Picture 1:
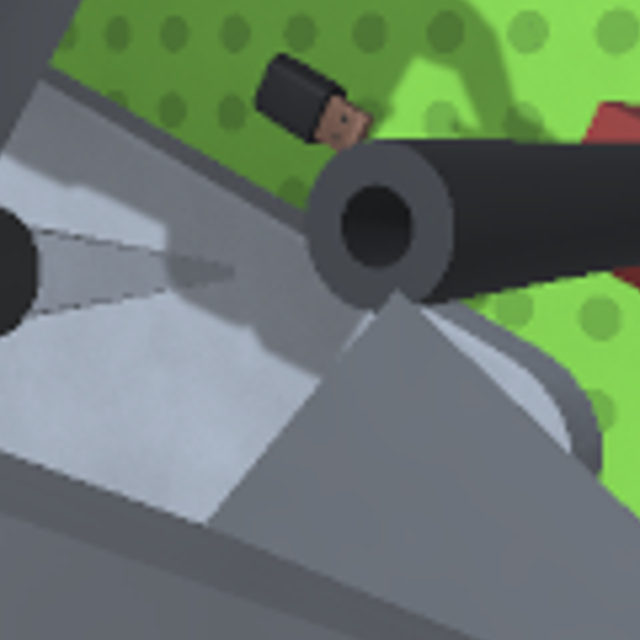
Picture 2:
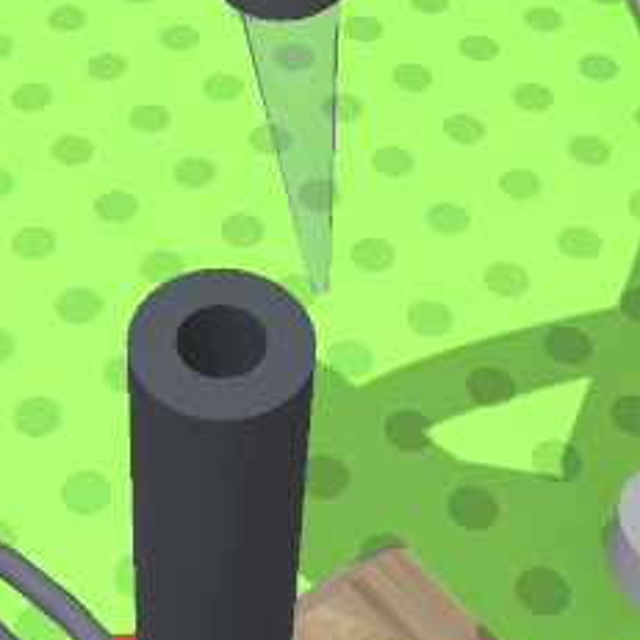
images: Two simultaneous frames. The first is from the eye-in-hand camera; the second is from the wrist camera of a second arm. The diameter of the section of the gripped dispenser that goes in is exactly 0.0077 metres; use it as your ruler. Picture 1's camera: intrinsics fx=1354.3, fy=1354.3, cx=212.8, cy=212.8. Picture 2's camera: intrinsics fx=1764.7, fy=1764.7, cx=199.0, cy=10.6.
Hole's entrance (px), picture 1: [376, 226]
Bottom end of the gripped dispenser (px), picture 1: [227, 272]
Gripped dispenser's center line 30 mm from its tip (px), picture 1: [20, 271]
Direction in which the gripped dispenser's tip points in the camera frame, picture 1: [0.54, 0.04, 0.84]
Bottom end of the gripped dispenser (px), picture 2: [320, 288]
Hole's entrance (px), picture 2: [221, 341]
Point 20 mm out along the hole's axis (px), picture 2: [225, 190]
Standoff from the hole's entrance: 13.2 mm
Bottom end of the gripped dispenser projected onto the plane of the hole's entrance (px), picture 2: [312, 384]
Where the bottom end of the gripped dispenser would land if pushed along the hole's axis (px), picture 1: [305, 262]
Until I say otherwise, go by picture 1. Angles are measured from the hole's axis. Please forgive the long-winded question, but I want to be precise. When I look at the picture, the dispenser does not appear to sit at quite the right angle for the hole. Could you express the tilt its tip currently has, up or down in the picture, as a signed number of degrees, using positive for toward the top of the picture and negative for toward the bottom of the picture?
-4°
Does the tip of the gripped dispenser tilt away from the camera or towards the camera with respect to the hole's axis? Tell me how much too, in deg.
Away, 6°
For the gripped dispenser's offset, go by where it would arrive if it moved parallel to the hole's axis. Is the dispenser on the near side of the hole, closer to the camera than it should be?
No
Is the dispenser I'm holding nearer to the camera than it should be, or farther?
It's farther than it should be.
